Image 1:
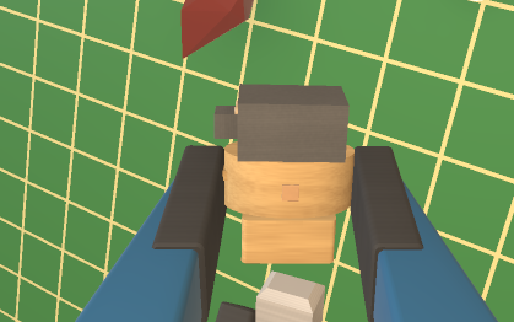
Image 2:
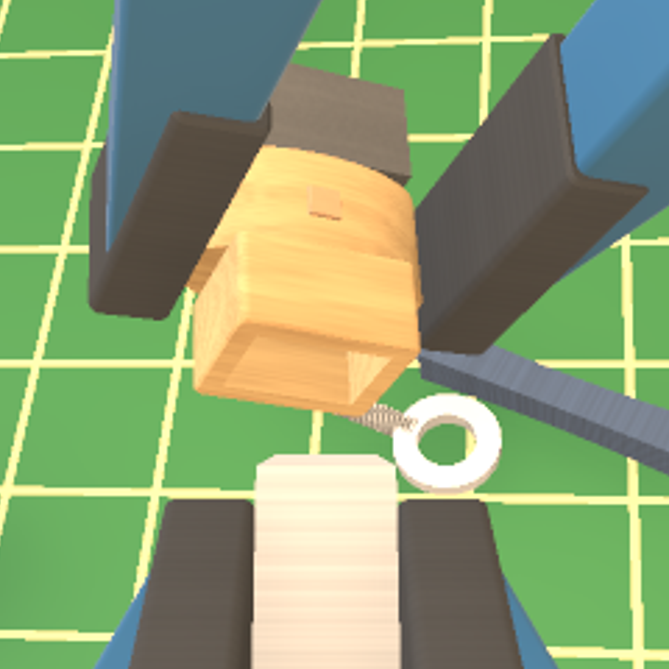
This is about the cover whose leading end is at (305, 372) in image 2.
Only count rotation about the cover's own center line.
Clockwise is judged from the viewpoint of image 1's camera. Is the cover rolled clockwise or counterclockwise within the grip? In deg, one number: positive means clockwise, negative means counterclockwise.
-3

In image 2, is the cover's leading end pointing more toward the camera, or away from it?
Toward
